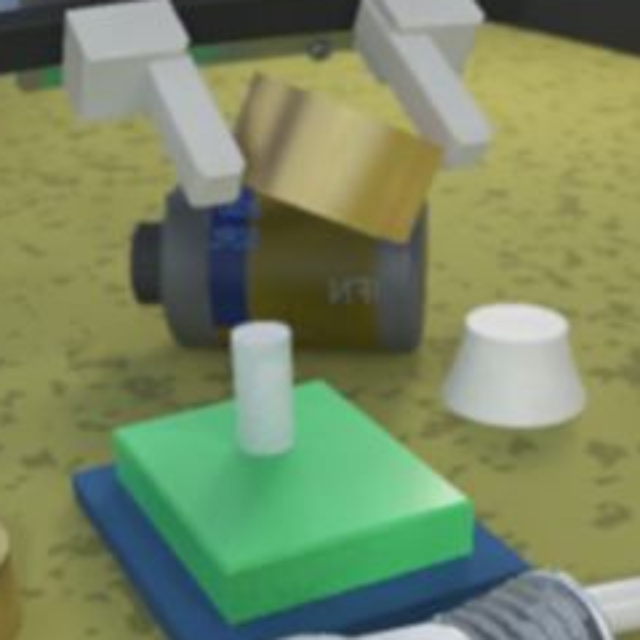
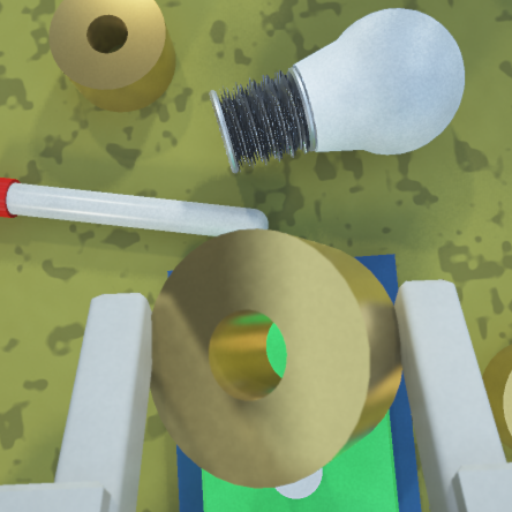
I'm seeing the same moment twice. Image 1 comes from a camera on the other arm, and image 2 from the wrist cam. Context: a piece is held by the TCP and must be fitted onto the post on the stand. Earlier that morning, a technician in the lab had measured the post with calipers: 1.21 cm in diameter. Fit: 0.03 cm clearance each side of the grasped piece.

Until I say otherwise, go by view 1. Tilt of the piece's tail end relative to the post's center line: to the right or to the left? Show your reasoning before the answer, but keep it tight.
Leading end at (311, 203)
10 mm back along its center line: (333, 152)
If it were straight, that would be at (309, 149)
The difference has a component of 24.0 px to the right
At about 5.78 px/mm, that's 24.0 / 5.78 = 4.2 mm
Its tail end leans asin(4.2 / 10) = 25° that way, so its leading end points to the left
Final answer: right

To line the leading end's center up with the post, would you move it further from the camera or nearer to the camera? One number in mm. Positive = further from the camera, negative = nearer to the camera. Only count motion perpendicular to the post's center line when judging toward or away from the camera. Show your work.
View 1: leading end at (311, 203), post at (260, 333)
View 2: leading end at (299, 346), post at (296, 471)
Let g be the gap along the axis, d the offset away from view 1's camera, and s the offset to the right in view 1
s ≈ 10.6 mm
In view 1 it looks 22.6 mm out along the axis: 0.93 g + 0.37 d - 0.01 s = 22.6
In view 2 it looks -19.4 mm out along the axis: 0.26 g + 0.85 d - 0.45 s = -19.4
Solving: g = 35.6 mm, d = -28.1 mm
Final answer: 28.1

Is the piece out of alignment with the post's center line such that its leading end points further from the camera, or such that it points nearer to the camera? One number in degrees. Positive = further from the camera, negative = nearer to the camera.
-11

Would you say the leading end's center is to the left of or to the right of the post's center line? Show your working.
Leading end at (311, 203), post at (260, 333)
Gap along the axis ≈ 35.5 mm
Pushed straight on, it lands at (317, 384)
Its miss has a component of 53.8 px to the right
Scale that way ≈ 5.07 px/mm
Offset = 53.8 / 5.07 = 10.6 mm
Final answer: right
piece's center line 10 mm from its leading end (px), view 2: (272, 350)
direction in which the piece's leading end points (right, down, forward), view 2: [0.45, 0.09, 0.89]
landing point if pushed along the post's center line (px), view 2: (292, 339)
